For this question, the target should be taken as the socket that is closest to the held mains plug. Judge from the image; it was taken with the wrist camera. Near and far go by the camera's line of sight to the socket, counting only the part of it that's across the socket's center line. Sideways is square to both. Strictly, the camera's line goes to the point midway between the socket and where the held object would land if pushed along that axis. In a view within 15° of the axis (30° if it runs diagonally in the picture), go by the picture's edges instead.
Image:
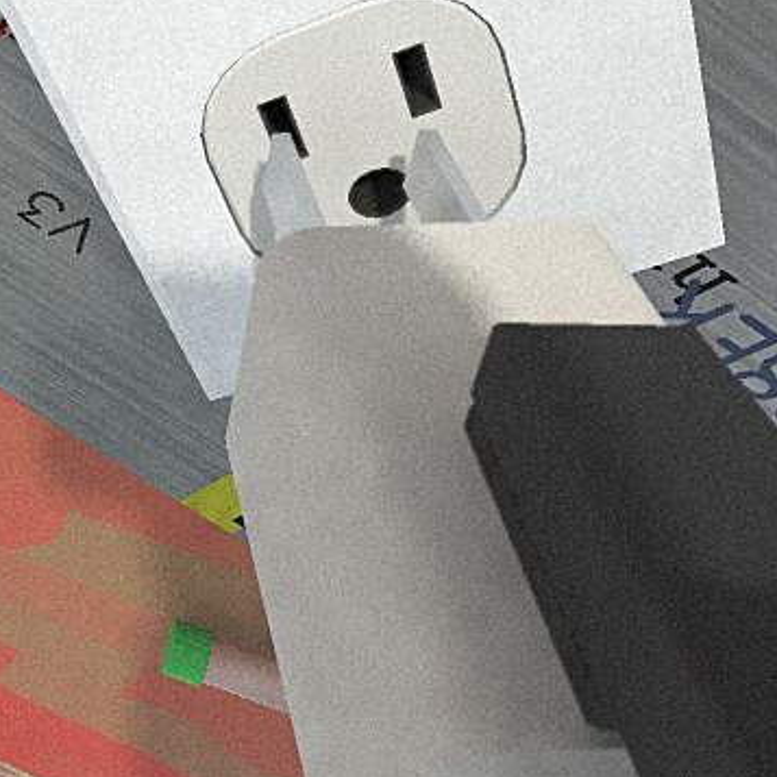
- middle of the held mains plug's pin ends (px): [335, 202]
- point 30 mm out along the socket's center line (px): [466, 370]
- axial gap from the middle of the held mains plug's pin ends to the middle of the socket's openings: 7.0 mm
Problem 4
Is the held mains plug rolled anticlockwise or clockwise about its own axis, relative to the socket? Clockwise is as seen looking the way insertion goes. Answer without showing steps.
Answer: clockwise
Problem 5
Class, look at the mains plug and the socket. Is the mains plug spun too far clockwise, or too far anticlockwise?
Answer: clockwise
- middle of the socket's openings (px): [363, 148]
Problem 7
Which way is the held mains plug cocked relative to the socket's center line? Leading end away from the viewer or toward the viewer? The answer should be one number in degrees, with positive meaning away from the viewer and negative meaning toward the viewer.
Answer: -5
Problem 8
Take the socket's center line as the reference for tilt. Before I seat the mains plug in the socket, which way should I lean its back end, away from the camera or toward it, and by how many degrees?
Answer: Toward the camera, by 5 degrees.
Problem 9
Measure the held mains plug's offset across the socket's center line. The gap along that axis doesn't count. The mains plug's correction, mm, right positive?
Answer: 4.2 mm
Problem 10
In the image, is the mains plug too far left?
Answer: Yes
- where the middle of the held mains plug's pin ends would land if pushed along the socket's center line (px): [319, 160]
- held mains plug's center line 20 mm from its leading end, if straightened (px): [395, 355]
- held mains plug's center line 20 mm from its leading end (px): [405, 366]
